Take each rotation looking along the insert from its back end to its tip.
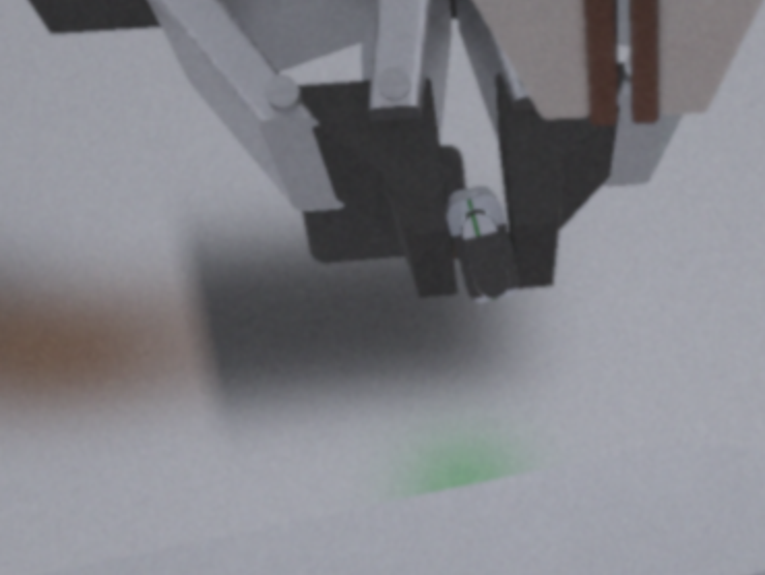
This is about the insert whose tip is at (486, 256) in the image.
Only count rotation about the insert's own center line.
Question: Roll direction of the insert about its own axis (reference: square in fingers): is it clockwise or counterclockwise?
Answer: clockwise
